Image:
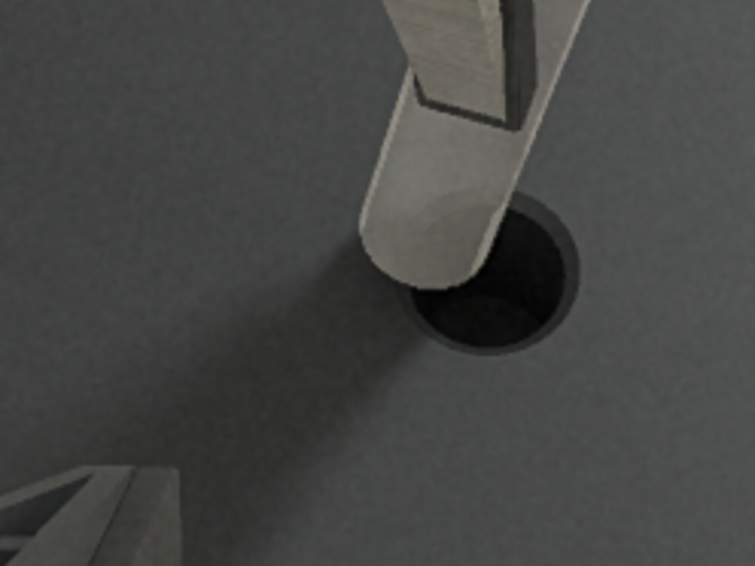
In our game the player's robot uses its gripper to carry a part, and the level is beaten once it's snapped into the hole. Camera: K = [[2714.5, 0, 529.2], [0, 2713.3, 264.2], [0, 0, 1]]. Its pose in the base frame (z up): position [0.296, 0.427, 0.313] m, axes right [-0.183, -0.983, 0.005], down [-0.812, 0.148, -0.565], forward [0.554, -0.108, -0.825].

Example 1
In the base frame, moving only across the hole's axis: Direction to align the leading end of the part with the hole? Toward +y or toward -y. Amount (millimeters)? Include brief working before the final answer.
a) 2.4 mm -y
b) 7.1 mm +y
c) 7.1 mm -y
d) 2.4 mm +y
Move to the right ≈ 7.6 mm, along [-0.19, -0.98, -0.04]
Move further from the camera ≈ -1.8 mm, along [0.97, -0.20, 0.16]
y: 7.6 × -0.98 + -1.8 × -0.2 = -7.1 mm
=> c
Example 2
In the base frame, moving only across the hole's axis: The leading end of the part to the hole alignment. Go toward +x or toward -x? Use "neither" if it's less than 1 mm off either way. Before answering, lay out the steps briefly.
Move to the right ≈ 7.6 mm, along [-0.19, -0.98, -0.04]
Move further from the camera ≈ -1.8 mm, along [0.97, -0.20, 0.16]
x: 7.6 × -0.19 + -1.8 × 0.97 = -3.2 mm
=> -x
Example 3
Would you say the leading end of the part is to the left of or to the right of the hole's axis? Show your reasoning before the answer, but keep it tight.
Tip at (422,236), hole at (487,269)
Gap along the axis ≈ 4.6 mm
Pushed straight in, it lands at (422,253)
Its miss has a component of 64.7 px to the left
Scale that way ≈ 8.52 px/mm
Offset = 64.7 / 8.52 = 7.6 mm
=> left
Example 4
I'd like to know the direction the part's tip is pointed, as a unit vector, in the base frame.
[0.06, 0.21, -0.97]
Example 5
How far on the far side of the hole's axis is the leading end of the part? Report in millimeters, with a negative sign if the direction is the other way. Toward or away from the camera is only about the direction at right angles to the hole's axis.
1.8
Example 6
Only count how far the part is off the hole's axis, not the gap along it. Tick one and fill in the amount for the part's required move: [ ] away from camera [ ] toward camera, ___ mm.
Toward camera, 1.8 mm
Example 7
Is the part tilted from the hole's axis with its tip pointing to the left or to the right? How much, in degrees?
left, 11°
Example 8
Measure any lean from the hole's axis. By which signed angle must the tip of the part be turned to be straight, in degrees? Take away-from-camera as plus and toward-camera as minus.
+8°
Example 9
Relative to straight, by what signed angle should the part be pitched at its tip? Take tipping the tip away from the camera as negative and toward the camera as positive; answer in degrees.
-8°
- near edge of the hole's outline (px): (485,342)
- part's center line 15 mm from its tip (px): (449,164)
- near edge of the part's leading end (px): (422,286)
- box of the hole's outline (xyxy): [407, 199, 565, 342]
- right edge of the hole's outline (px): (566,272)
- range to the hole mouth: 31.9 cm
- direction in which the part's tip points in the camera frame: [-0.23, 0.53, 0.82]
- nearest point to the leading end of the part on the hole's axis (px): (487,253)
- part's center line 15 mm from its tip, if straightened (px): (423,178)
